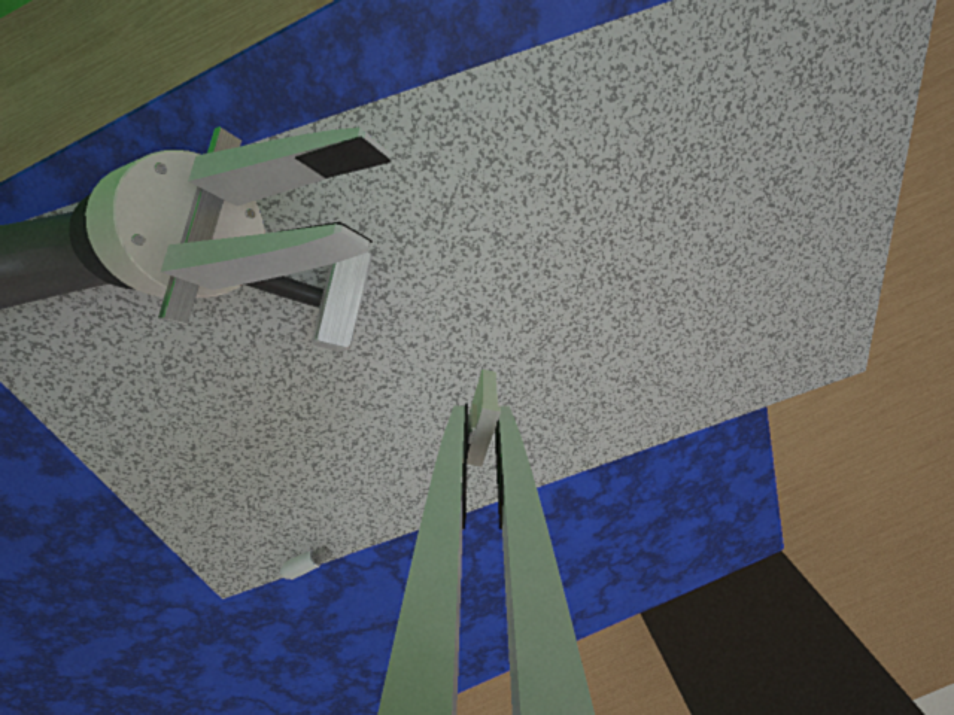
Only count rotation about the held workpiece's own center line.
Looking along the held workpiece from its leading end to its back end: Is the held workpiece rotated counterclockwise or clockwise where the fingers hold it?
counterclockwise
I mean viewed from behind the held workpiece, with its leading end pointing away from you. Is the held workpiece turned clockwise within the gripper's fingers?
yes
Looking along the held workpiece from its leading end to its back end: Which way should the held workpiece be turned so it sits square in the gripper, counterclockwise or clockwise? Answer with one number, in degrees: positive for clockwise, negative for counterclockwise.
+14
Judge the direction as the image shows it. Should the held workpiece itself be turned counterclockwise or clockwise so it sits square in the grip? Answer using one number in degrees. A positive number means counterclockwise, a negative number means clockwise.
+14
